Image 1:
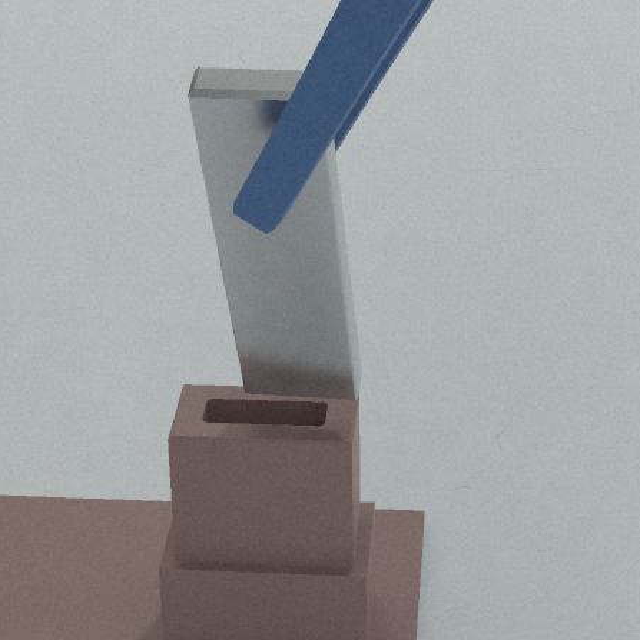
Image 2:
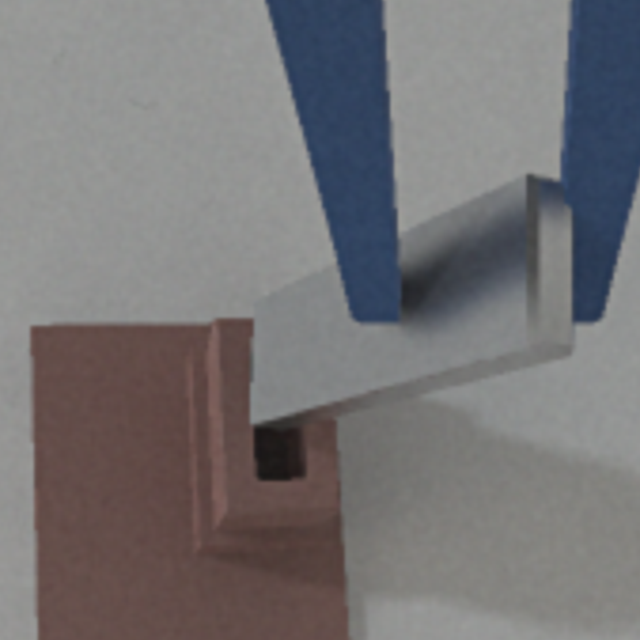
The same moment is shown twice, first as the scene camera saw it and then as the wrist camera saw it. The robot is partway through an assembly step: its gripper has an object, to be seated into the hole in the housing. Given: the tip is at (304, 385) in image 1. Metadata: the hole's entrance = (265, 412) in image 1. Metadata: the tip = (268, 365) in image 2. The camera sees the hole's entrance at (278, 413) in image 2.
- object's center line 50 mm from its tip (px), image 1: (261, 113)
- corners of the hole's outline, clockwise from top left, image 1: (207, 398), (328, 402), (324, 426), (201, 422)
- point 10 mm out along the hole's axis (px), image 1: (263, 348)
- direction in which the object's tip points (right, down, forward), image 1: [0.10, 0.65, 0.76]
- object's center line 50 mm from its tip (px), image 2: (518, 276)
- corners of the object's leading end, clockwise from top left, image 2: (254, 304), (286, 309), (281, 427), (249, 423)
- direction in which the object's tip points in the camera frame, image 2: [-0.58, 0.12, 0.81]
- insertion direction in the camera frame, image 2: [-0.26, 0.17, 0.95]
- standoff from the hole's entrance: 3.6 mm
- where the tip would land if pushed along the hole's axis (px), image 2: (265, 372)
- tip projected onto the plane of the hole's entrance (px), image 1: (304, 408)
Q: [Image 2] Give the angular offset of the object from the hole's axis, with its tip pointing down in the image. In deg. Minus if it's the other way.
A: -1
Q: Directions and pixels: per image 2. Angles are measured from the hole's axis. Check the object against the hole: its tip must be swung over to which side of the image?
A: Right
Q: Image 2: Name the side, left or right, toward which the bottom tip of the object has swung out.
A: left
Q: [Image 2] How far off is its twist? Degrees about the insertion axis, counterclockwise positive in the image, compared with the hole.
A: -5
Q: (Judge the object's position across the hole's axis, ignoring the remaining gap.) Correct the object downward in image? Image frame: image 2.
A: Yes
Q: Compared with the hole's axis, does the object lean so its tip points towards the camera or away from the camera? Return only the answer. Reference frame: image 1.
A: away
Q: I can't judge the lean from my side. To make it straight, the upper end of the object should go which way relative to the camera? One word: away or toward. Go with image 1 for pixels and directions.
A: away
